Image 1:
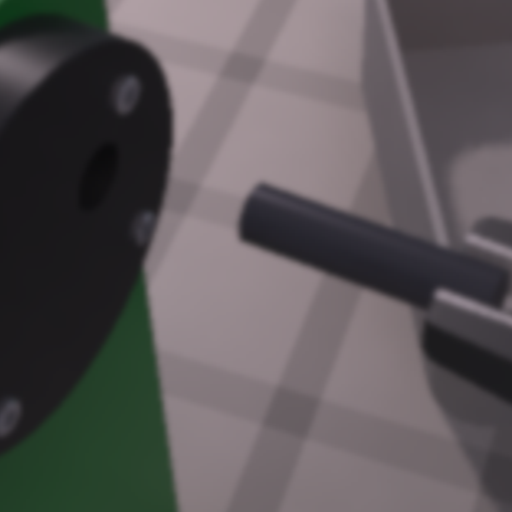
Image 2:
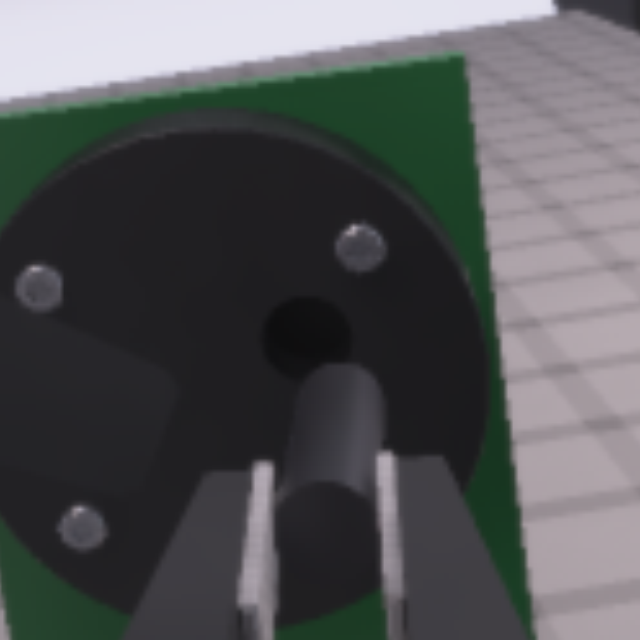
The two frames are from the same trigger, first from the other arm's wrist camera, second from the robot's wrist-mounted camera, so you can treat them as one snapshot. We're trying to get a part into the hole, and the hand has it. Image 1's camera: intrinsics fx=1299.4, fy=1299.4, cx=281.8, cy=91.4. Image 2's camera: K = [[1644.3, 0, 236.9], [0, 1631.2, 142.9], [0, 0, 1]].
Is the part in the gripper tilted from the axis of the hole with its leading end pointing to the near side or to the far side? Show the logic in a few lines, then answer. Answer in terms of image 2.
Leading end at [340, 404]
30 mm back along its center line: [329, 505]
If it were straight, that would be at [341, 530]
The difference has a component of 24.6 px to the near side
At about 10.83 px/mm, that's 24.6 / 10.83 = 2.3 mm
Its back end leans asin(2.3 / 30) = 4° that way, so its leading end points to the far side
=> far side

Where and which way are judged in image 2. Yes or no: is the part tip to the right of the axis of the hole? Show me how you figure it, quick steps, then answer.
Leading end at [340, 404], hole at [306, 339]
Gap along the axis ≈ 23.2 mm
Pushed straight in, it lands at [340, 332]
Its miss has a component of 33.2 px right
Scale that way ≈ 8.56 px/mm
Offset = 33.2 / 8.56 = 3.9 mm
=> yes

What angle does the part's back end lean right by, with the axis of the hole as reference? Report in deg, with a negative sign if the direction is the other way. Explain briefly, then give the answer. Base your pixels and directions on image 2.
Leading end at [340, 404]
30 mm back along its center line: [329, 505]
If it were straight, that would be at [341, 530]
The difference has a component of 13.2 px left
At about 11.76 px/mm, that's 13.2 / 11.76 = 1.1 mm
Its back end leans asin(1.1 / 30) = 2° that way, so its leading end points right
=> -2

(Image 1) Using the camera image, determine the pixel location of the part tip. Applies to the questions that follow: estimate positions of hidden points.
[253, 212]

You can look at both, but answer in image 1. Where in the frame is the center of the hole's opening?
[98, 177]

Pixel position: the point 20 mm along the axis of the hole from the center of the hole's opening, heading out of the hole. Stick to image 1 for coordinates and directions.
[220, 226]

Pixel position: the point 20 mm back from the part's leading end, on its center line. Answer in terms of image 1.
[382, 259]

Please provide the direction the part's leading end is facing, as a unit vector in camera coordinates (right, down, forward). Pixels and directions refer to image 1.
[-0.88, -0.28, 0.39]

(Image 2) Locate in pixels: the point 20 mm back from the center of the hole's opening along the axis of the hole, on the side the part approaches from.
[303, 400]

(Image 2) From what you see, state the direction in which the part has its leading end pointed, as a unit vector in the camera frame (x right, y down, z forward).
[0.09, -0.13, 0.99]

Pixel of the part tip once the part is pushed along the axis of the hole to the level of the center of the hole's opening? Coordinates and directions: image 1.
[113, 156]

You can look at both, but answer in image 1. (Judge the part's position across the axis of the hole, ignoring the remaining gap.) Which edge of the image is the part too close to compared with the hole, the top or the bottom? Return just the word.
top

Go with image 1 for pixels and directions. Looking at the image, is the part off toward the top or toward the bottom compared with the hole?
It's off toward the top of the image.
